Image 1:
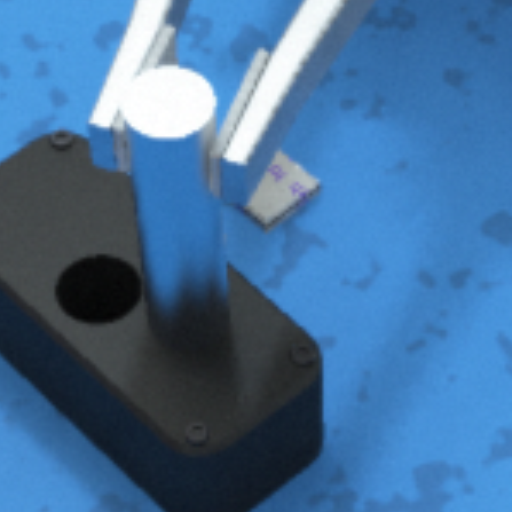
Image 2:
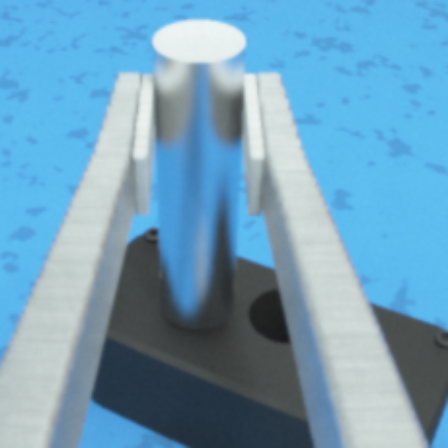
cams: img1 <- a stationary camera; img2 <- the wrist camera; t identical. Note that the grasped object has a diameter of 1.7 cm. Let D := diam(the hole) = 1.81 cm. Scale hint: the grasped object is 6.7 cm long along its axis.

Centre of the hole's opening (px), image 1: [99, 289]
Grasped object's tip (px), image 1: [188, 316]
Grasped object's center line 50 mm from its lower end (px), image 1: [173, 162]
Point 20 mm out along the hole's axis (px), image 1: [90, 230]
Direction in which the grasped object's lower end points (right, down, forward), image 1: [-0.03, 0.55, 0.83]
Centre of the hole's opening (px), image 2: [287, 315]
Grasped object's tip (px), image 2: [197, 302]
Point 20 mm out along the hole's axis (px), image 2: [294, 251]
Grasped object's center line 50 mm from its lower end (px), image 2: [198, 120]
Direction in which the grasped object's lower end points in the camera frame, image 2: [0.00, 0.83, 0.56]
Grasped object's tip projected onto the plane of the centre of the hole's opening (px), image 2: [197, 308]
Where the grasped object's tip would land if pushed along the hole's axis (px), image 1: [189, 323]
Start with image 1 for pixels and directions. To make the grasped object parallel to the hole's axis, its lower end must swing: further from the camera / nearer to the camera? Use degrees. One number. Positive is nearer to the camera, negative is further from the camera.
0
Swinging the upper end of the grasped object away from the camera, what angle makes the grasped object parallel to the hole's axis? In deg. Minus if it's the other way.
0
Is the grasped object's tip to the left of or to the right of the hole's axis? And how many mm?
Right, 17.6 mm
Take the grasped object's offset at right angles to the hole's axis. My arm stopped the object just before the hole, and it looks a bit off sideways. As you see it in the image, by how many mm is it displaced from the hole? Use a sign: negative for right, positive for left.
-17.6 mm
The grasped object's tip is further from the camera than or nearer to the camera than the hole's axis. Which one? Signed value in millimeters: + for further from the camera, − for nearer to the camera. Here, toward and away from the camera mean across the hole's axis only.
-11.2
